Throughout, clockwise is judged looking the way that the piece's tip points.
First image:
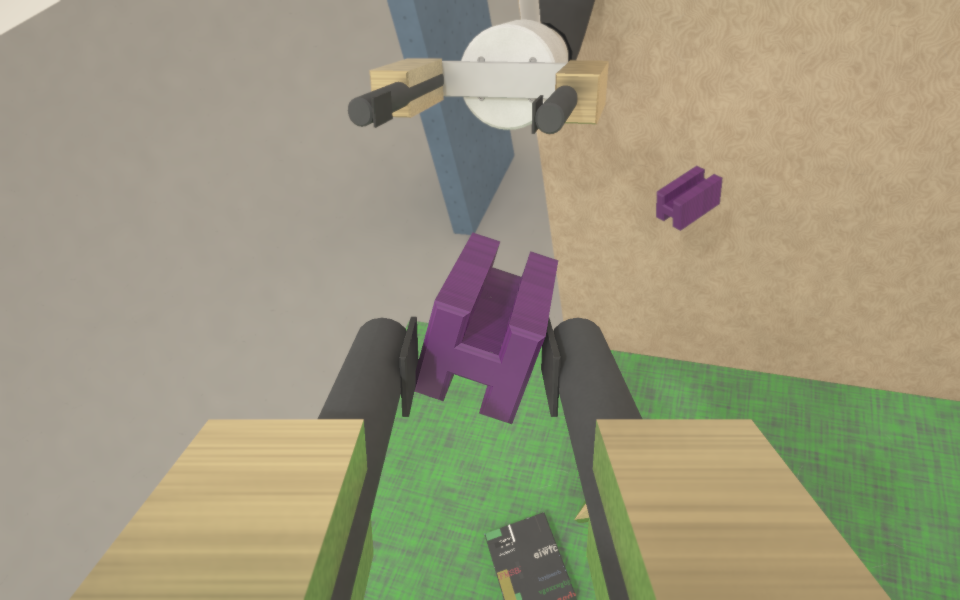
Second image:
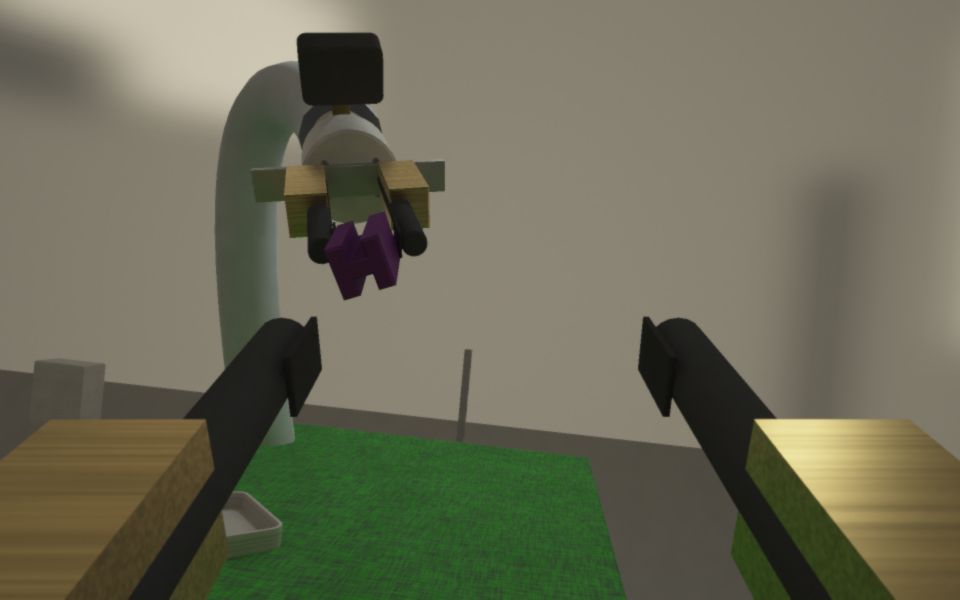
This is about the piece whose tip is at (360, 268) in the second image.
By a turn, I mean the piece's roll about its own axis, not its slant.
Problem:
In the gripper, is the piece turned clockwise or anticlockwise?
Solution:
Clockwise
